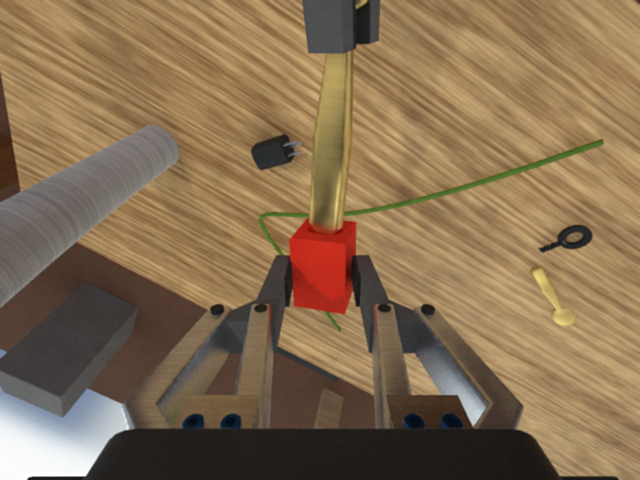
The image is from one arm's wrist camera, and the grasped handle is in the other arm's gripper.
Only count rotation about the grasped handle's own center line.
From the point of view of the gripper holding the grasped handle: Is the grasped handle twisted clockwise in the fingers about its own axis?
no

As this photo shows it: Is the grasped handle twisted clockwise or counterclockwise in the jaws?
counterclockwise

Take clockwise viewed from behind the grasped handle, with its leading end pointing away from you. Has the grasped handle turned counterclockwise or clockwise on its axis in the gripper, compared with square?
counterclockwise

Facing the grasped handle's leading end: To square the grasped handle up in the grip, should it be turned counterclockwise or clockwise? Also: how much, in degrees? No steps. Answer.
counterclockwise, 16 degrees
